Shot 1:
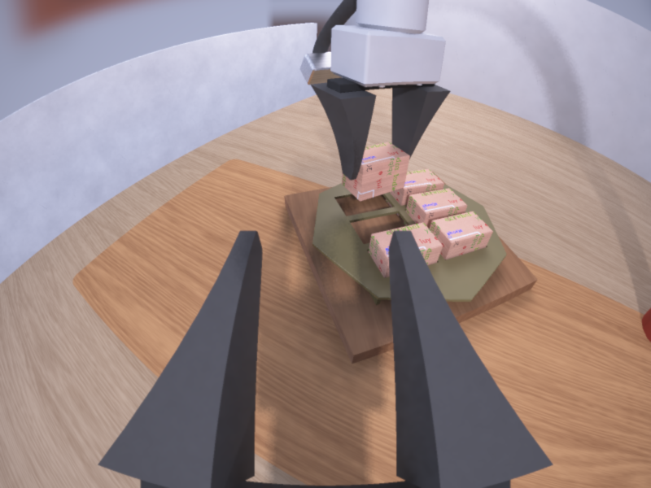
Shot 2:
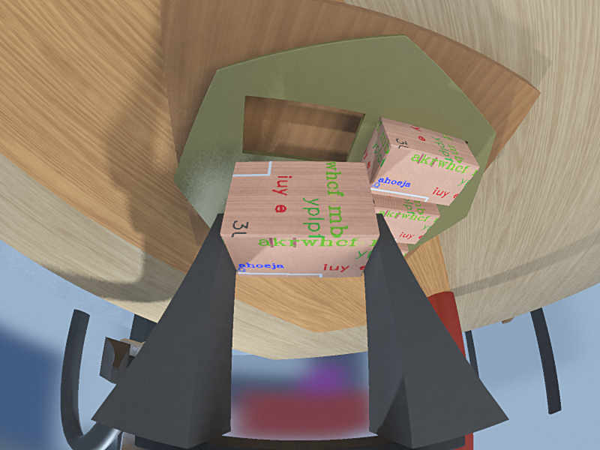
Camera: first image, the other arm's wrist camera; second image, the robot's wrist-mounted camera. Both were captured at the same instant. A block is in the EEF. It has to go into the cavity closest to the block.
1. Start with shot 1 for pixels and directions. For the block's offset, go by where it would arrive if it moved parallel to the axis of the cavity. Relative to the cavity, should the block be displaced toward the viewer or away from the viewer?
Away from the viewer
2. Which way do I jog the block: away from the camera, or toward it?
away
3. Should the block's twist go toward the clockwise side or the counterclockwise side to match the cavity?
clockwise
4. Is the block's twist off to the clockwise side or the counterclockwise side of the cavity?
counterclockwise
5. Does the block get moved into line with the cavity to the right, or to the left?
left
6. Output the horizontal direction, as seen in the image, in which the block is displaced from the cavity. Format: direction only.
right
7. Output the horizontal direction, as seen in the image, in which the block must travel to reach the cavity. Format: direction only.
left
